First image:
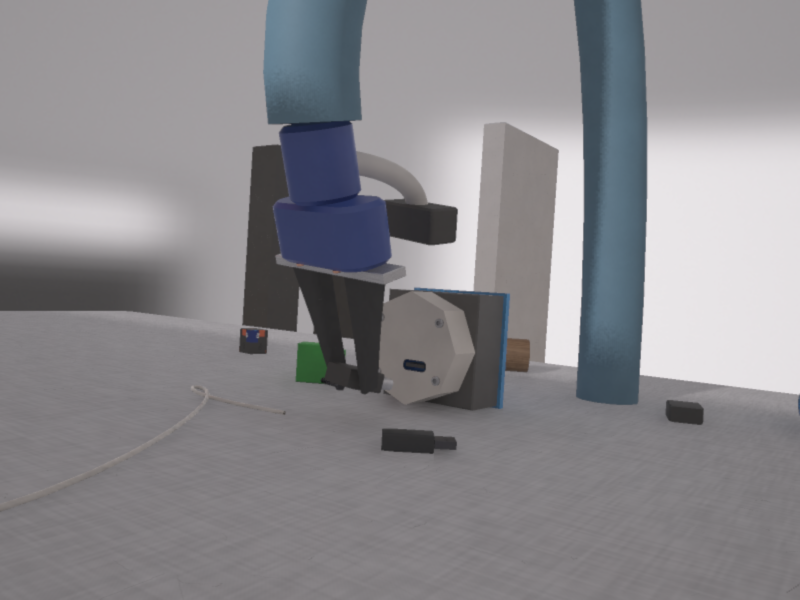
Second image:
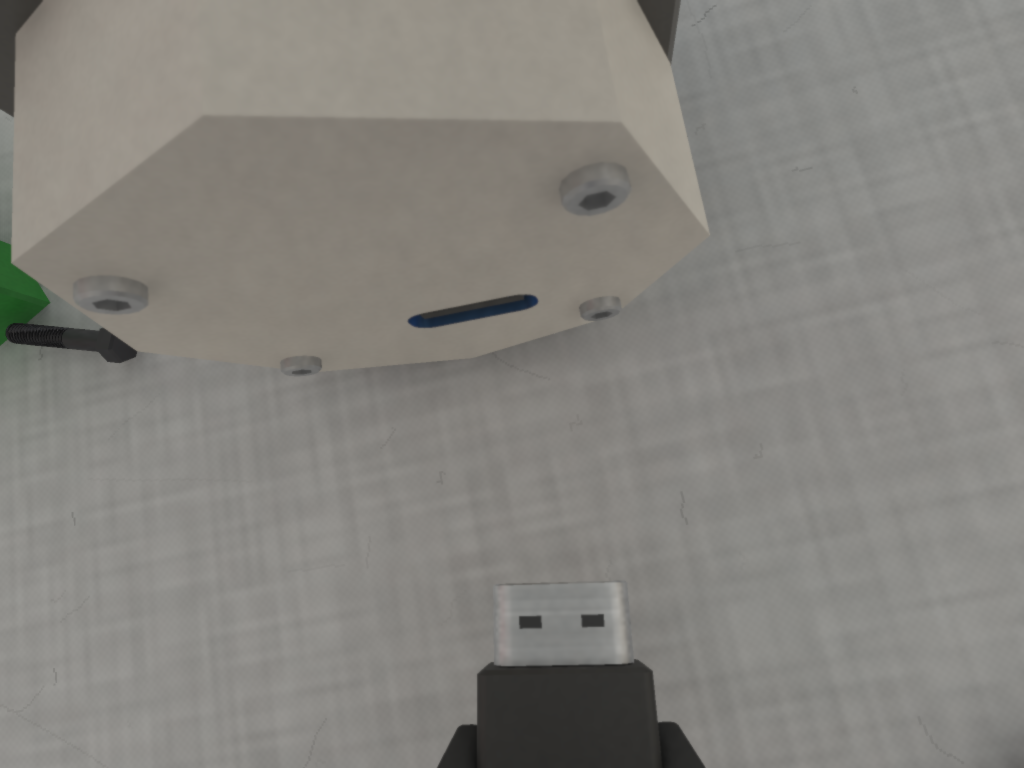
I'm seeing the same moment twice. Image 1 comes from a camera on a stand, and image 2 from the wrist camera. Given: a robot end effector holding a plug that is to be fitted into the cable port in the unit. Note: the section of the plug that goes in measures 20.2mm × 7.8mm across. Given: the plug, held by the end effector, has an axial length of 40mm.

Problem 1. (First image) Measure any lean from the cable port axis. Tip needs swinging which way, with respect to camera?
Away from the camera.
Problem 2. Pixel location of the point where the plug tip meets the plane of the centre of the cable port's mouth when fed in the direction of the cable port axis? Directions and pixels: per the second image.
(517, 318)
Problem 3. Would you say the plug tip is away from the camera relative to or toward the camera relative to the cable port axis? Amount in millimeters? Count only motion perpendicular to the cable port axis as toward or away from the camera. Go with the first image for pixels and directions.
toward, 4.1 mm
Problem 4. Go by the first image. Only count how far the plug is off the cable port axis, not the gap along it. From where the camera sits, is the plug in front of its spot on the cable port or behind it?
in front
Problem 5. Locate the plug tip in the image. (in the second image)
(559, 582)
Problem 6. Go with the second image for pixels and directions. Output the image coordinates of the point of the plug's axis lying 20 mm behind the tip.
(567, 734)
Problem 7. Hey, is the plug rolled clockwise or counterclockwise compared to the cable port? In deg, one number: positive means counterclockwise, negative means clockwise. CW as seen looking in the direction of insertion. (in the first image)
-6
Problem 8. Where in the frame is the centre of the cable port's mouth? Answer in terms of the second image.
(473, 312)
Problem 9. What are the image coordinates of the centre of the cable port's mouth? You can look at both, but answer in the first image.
(414, 365)
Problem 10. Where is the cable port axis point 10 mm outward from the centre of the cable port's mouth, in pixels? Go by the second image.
(481, 374)
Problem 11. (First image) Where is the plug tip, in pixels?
(382, 382)
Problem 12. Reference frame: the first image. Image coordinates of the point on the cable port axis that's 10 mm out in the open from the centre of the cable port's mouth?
(405, 366)
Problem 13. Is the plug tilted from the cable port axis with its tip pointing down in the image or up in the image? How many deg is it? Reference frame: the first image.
down, 11 degrees
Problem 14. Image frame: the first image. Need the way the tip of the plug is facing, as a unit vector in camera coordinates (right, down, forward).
[0.66, 0.21, 0.72]
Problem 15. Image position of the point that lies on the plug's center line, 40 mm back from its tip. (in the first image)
(337, 374)
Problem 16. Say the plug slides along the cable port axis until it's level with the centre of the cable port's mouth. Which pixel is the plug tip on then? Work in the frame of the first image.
(420, 377)
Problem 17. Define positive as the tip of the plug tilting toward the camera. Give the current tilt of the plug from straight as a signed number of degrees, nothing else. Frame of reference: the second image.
-10
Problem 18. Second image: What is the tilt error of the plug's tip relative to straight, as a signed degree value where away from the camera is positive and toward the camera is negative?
+10°
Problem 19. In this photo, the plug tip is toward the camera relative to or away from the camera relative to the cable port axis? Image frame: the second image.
away
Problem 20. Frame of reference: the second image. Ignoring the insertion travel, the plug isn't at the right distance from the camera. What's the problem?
It's too far from the camera.
